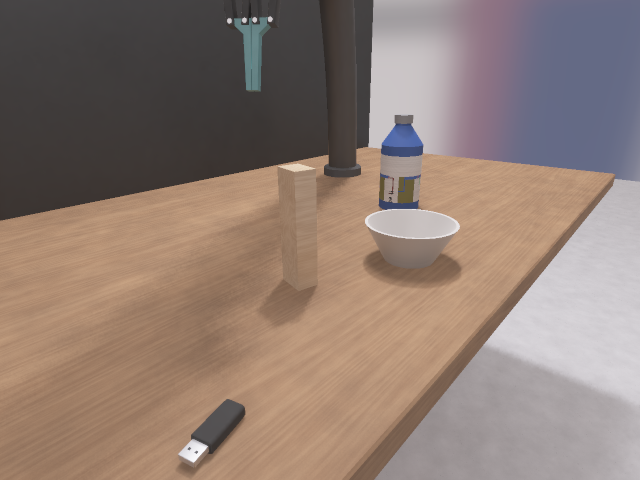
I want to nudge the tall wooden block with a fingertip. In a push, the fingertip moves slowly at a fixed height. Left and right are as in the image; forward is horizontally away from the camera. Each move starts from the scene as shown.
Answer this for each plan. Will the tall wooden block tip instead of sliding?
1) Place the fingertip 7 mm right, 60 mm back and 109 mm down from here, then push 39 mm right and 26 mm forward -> Yes
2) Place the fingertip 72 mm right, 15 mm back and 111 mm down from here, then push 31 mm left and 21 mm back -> Yes
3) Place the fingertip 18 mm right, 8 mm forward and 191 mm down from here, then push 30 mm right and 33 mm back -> No
